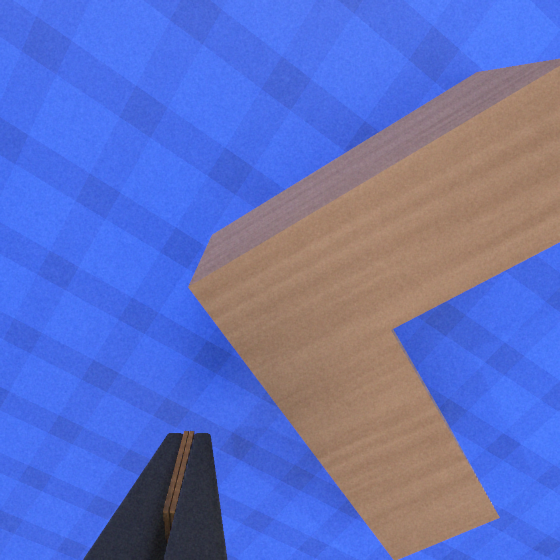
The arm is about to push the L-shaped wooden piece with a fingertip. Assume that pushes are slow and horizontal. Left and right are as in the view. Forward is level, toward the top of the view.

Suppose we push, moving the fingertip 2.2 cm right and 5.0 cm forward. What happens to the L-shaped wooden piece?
It slides, and turns clockwise by about 20° (seen from above).

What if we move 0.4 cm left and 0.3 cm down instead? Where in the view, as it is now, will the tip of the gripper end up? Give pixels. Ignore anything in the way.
(178, 439)

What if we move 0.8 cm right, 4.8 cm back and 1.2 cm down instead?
(233, 535)
